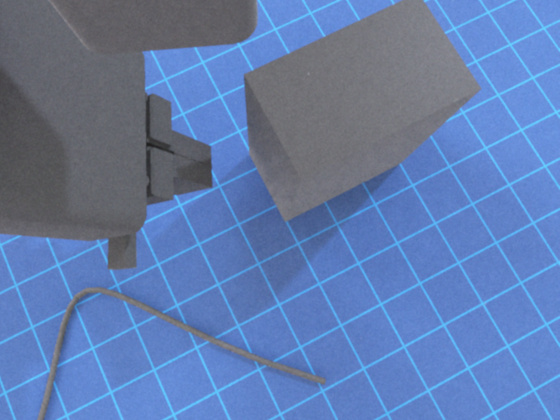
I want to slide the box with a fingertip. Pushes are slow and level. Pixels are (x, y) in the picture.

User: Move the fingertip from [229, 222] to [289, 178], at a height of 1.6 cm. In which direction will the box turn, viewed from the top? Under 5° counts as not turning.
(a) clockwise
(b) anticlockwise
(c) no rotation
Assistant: c
